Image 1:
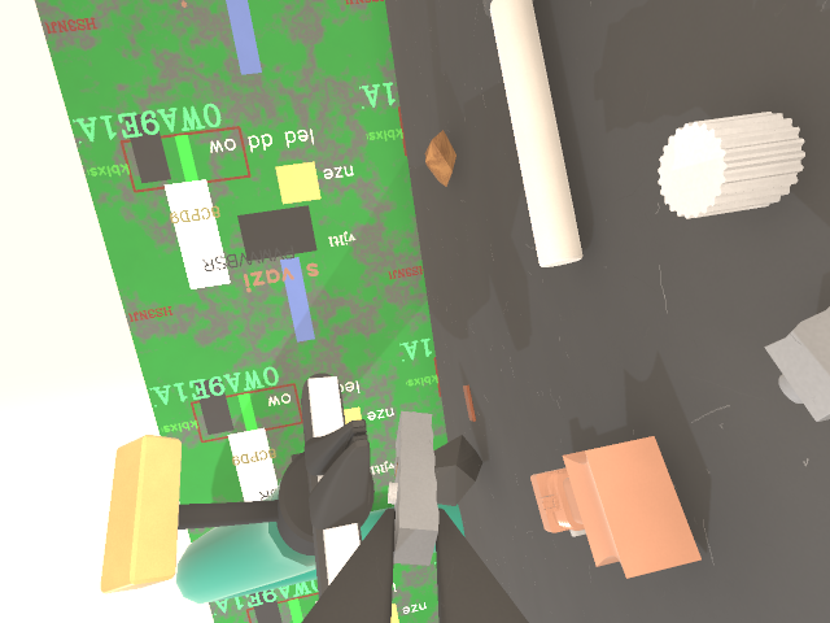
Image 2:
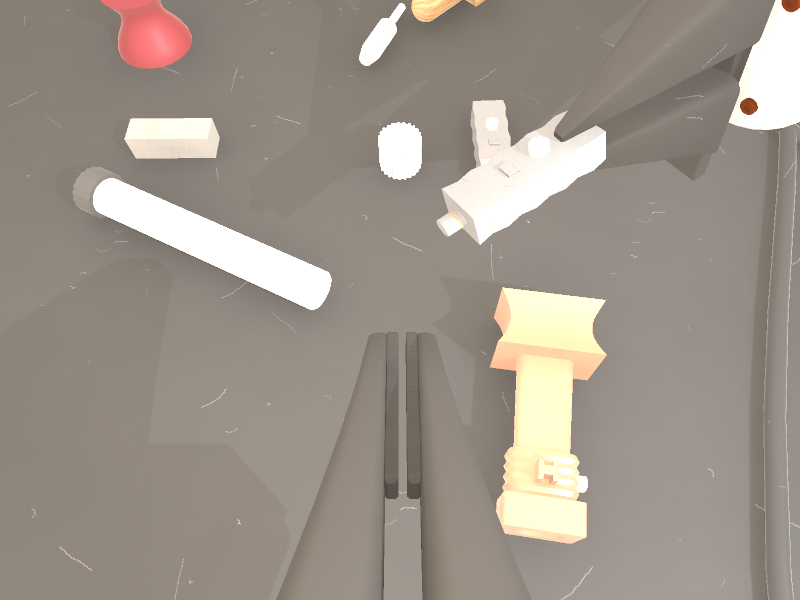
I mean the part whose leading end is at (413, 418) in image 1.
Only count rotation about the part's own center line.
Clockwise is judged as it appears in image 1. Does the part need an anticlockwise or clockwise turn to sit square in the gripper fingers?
Anticlockwise
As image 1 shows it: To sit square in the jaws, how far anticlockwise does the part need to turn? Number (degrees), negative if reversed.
8
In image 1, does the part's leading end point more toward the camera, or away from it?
Away
